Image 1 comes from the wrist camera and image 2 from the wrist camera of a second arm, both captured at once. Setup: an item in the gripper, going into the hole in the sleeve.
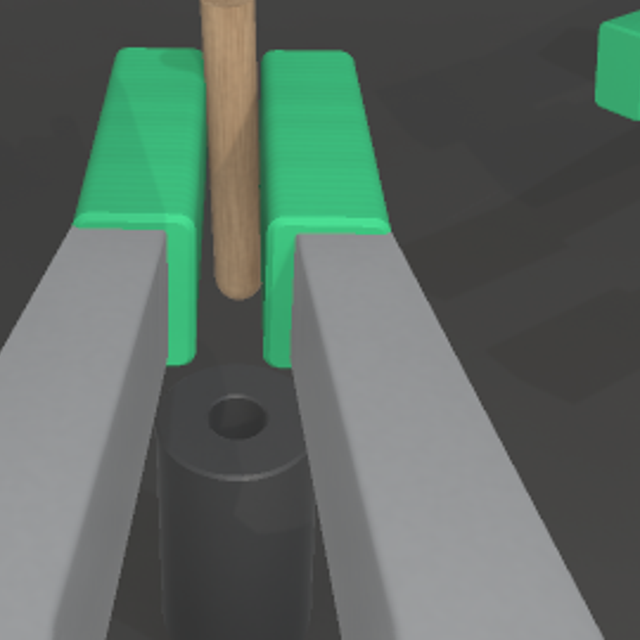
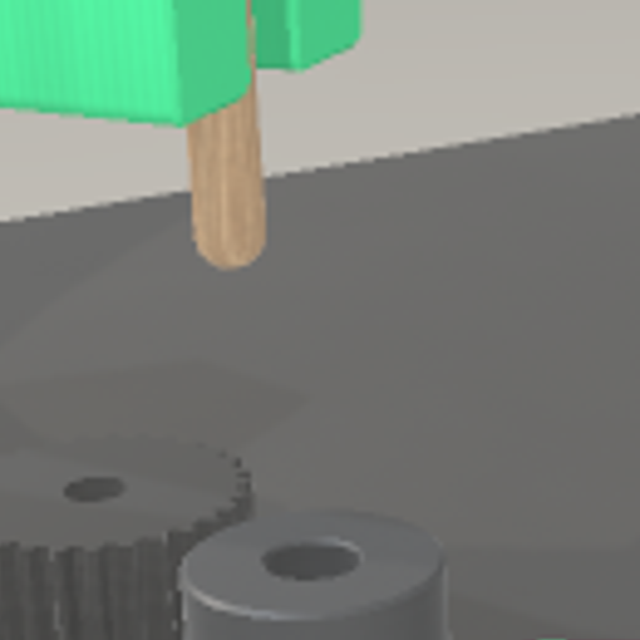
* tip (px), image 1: (239, 294)
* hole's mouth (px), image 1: (237, 416)
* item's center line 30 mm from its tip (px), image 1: (229, 48)
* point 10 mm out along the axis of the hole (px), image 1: (237, 351)
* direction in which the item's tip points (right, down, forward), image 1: [0.04, 0.89, 0.45]
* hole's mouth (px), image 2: (312, 558)
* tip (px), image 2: (232, 266)
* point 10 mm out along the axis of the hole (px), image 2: (305, 433)
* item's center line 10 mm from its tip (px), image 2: (222, 128)
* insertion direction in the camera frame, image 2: [0.07, 0.90, 0.44]
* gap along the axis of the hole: 22.2 mm
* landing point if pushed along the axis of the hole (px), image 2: (252, 549)
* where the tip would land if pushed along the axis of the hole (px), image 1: (239, 447)
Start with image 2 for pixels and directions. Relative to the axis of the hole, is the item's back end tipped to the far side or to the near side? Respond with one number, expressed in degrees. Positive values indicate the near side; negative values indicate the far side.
-3
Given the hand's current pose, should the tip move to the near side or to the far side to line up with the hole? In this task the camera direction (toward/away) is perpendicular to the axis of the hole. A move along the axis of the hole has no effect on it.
near side
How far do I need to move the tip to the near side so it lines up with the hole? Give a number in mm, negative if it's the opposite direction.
2.6
